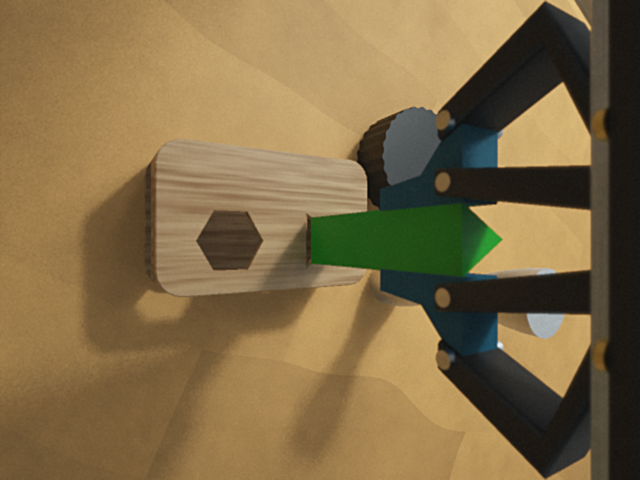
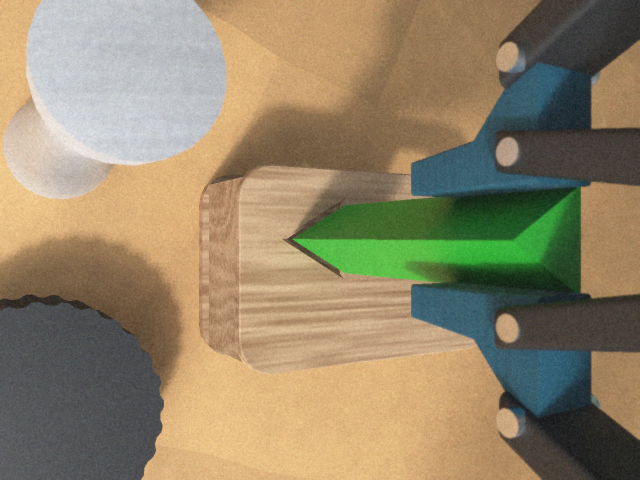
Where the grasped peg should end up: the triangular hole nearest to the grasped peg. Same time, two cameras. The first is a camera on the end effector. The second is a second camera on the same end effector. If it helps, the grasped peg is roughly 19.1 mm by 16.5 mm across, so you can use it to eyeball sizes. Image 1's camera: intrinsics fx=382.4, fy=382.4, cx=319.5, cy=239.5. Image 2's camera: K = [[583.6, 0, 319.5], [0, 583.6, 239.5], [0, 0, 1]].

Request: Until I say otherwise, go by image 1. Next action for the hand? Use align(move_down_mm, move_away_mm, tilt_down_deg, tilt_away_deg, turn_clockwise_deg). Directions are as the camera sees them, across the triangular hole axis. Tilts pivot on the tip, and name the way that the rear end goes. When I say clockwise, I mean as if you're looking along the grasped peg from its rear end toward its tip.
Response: align(0.1, -0.1, 0, 0, 0)
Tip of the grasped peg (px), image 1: (322, 240)
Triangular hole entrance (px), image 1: (319, 240)
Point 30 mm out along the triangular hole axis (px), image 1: (362, 240)
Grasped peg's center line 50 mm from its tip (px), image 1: (406, 239)
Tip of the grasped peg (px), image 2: (327, 239)
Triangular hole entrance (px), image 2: (324, 238)
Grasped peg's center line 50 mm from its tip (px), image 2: (454, 240)
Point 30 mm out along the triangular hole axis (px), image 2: (389, 238)
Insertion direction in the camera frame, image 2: [-0.50, 0.00, 0.86]
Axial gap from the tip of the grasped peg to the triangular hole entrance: 1.9 mm
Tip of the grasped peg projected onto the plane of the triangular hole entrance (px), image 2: (324, 239)
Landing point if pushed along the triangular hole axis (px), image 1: (320, 240)
